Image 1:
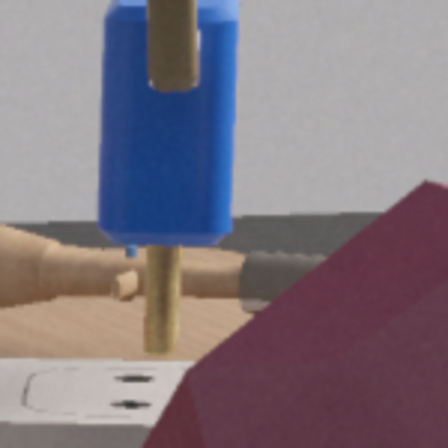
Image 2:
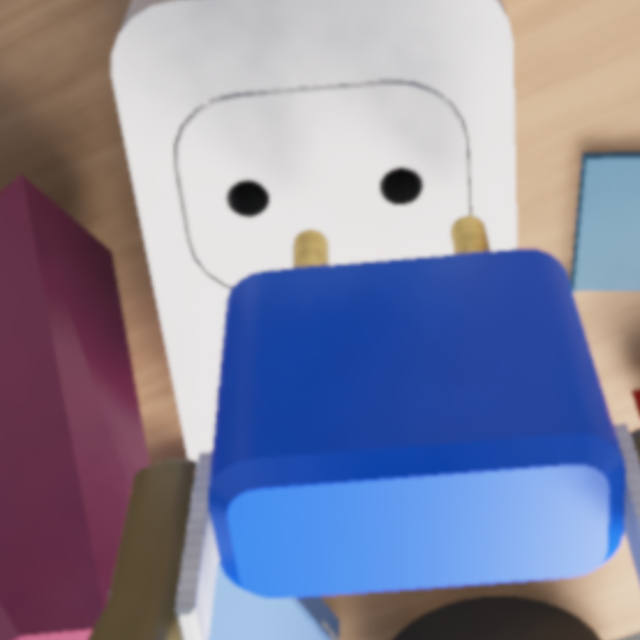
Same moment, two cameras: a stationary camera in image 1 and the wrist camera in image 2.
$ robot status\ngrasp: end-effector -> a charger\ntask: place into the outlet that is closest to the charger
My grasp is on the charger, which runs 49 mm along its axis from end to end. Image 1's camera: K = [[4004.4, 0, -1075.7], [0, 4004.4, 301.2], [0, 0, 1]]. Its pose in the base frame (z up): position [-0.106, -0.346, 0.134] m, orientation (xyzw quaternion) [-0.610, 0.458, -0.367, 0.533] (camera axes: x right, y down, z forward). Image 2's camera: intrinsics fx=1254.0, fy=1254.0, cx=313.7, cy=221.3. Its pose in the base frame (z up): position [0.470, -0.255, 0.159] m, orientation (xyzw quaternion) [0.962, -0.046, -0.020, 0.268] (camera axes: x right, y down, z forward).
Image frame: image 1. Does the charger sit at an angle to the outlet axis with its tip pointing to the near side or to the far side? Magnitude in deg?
0.9 deg to the near side

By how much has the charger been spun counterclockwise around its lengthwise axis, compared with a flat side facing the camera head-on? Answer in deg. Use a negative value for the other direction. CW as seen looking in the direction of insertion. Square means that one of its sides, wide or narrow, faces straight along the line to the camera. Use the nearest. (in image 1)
-0.9

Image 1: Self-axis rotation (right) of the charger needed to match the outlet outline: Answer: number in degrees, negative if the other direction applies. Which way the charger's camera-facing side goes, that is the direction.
0.0

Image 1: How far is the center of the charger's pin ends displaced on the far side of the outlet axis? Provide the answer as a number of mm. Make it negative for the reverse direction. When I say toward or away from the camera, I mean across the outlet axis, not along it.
7.5

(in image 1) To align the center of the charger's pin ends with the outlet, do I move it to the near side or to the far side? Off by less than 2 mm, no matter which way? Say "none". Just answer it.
near side

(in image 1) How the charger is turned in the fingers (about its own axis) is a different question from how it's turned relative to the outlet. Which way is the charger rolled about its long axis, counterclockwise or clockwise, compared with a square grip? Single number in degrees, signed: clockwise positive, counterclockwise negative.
0.0
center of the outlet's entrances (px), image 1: x=132, y=391
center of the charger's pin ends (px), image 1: x=161, y=344
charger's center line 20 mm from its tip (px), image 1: x=166, y=201
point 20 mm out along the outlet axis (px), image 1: x=134, y=248
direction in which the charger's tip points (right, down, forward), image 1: [0.01, 0.99, 0.15]
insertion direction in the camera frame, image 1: [0.04, 0.99, 0.16]
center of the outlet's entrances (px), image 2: x=324, y=192
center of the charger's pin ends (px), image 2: x=388, y=235
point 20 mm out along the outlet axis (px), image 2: x=323, y=283
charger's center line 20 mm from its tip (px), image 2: x=399, y=336
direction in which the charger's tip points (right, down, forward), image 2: [0.00, -0.53, 0.84]
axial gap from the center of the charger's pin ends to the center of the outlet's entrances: 5.4 mm
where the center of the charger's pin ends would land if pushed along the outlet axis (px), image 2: x=387, y=212
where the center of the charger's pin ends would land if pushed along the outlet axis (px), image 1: x=160, y=381
